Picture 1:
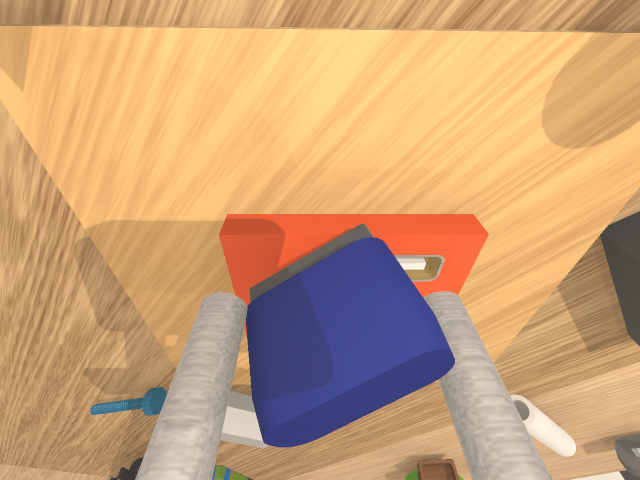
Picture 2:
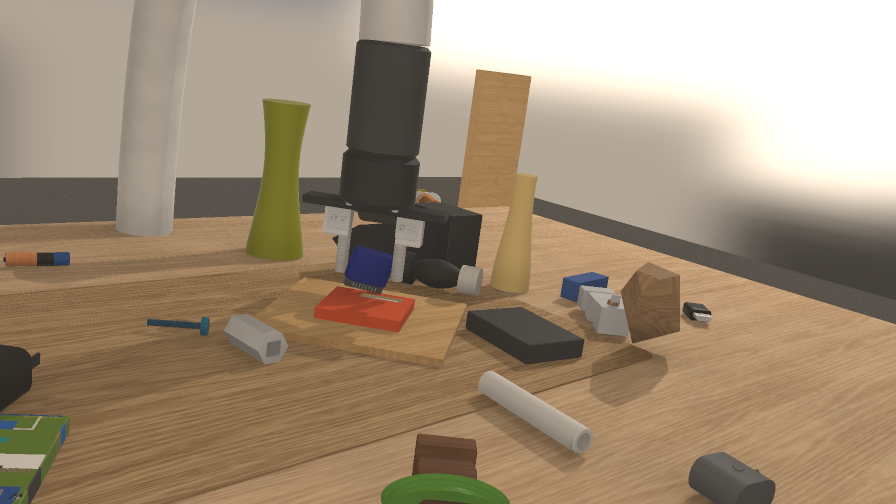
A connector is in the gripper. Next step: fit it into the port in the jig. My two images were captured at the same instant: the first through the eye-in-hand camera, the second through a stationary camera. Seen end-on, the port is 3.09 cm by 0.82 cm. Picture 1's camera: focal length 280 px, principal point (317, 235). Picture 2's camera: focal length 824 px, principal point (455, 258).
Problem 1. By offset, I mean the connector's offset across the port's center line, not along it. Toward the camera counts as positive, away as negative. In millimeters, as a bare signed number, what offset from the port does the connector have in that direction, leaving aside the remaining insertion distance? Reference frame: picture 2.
-8.2

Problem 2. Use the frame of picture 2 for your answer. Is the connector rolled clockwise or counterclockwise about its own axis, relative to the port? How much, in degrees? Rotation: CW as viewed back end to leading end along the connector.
Counterclockwise, 28°

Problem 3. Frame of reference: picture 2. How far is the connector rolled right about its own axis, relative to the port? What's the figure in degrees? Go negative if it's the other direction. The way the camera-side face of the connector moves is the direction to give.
28

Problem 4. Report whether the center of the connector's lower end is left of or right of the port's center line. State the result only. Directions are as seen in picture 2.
Left

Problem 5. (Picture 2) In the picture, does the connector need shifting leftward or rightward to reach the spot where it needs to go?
It needs shifting rightward.

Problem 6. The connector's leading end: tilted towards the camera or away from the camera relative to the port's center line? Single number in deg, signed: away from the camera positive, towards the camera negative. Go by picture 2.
3

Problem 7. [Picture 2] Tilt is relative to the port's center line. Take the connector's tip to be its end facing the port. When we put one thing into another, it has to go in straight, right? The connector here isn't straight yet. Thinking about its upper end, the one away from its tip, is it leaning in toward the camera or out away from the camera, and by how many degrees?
In toward the camera, 3 degrees.

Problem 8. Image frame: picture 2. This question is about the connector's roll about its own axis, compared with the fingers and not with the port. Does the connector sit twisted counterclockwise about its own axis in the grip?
Yes

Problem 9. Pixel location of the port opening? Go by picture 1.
(378, 268)

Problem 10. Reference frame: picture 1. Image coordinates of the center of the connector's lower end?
(311, 265)

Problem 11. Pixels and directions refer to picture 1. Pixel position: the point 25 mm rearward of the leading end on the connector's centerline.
(348, 371)

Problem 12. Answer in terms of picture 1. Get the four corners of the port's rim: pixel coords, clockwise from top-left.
(317, 257), (443, 256), (434, 279), (316, 280)

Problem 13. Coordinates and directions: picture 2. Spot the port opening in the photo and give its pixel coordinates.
(381, 297)

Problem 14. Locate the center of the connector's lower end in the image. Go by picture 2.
(362, 287)

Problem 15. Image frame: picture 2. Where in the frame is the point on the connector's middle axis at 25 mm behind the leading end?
(373, 258)

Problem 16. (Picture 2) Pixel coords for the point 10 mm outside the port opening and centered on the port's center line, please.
(382, 285)

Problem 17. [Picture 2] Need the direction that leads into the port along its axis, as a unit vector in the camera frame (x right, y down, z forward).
[-0.13, 0.96, 0.24]

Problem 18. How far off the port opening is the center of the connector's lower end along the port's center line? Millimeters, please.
3.7 mm

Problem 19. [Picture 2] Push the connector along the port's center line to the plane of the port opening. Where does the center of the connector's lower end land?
(361, 292)

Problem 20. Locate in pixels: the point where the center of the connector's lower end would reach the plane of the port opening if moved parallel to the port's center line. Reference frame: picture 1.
(311, 254)

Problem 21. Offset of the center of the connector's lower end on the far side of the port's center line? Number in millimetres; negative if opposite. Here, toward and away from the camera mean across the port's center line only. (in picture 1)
-7.7
